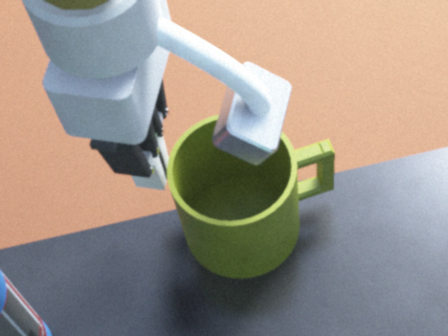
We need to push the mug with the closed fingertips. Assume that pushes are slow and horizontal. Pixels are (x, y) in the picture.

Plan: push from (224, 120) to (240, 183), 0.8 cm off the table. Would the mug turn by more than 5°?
No
